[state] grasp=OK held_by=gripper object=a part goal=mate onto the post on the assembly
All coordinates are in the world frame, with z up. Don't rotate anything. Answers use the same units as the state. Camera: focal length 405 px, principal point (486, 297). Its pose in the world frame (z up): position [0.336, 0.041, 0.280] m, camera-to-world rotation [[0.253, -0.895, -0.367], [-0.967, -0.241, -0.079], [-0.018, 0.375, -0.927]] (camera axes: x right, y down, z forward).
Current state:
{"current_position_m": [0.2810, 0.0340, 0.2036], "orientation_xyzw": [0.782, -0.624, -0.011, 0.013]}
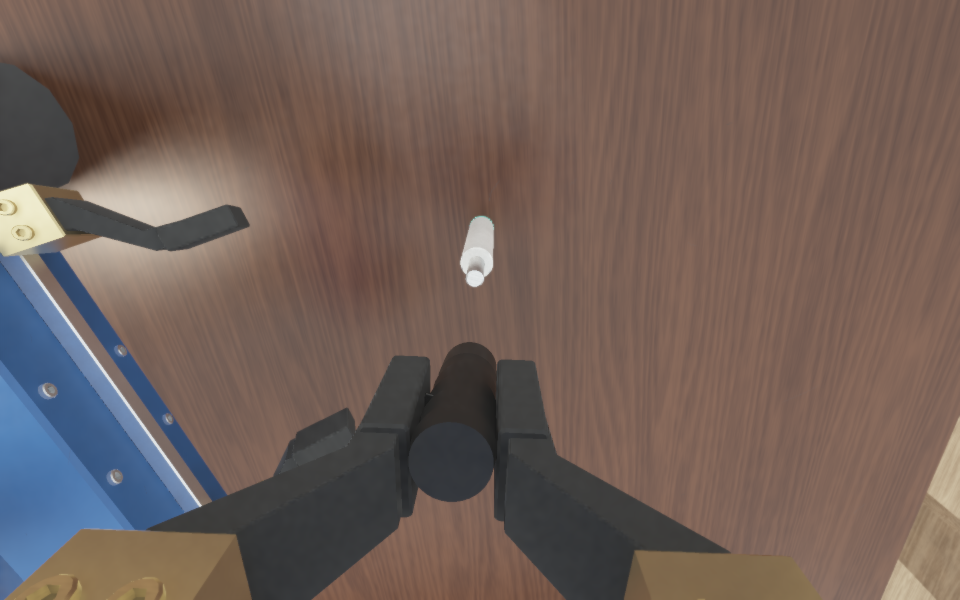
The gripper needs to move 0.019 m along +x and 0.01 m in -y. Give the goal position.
[0.3000, 0.0240, 0.2036]

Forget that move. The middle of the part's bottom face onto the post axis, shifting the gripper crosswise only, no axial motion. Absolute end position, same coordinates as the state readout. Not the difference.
[0.2840, 0.0364, 0.2036]
